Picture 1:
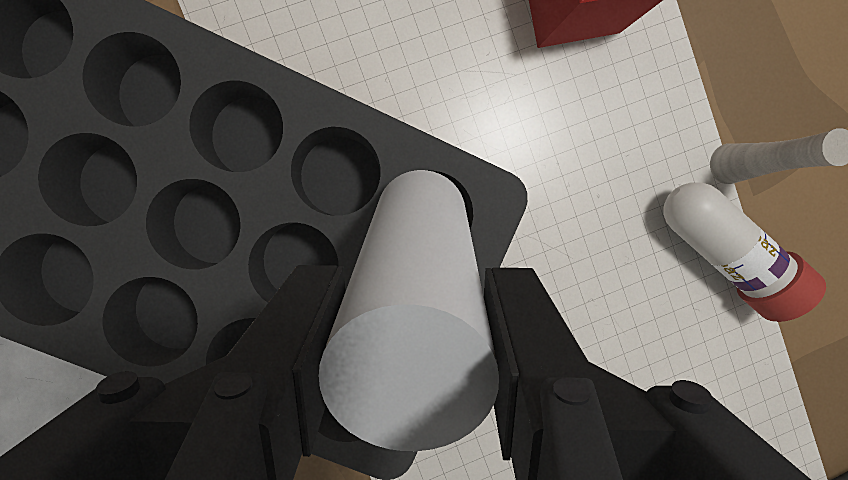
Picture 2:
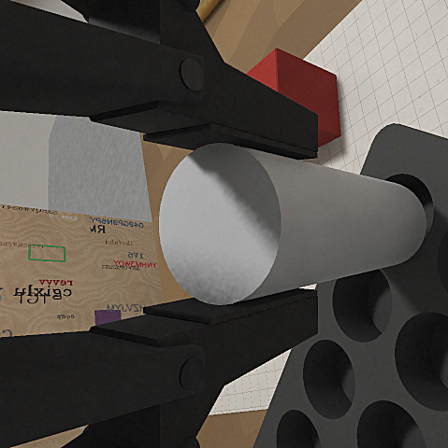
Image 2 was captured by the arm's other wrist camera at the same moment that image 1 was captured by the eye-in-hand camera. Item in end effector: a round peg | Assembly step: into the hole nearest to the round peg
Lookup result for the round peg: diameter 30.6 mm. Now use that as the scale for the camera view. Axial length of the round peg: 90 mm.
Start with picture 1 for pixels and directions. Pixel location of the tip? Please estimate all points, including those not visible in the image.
[421, 213]
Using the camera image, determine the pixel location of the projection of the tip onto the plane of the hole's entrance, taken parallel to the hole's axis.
[419, 213]
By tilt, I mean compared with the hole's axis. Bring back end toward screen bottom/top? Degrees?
Toward screen top, 19.2°
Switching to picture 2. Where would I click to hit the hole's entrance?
[396, 215]
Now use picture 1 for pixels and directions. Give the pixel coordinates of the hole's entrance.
[430, 214]
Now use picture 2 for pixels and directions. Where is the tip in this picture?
[384, 223]
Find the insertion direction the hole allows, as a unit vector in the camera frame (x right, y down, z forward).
[0.78, 0.11, 0.62]
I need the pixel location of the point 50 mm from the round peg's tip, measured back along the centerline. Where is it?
[316, 223]
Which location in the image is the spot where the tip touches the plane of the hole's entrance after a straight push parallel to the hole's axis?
[395, 225]
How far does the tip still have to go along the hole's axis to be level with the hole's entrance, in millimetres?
6.5 mm
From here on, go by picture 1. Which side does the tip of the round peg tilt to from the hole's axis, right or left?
Right
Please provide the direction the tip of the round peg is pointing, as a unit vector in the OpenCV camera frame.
[0.02, -0.37, 0.93]
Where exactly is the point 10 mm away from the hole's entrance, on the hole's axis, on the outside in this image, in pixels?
[433, 213]
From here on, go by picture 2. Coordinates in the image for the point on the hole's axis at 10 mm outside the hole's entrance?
[379, 211]
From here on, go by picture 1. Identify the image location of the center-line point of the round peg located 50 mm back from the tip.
[416, 277]
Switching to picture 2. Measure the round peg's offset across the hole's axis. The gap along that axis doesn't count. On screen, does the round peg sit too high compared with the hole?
No
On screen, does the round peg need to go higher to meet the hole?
Yes
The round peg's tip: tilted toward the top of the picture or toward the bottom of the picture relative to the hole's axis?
Up
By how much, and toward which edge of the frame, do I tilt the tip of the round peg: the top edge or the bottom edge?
3.2° toward the bottom edge
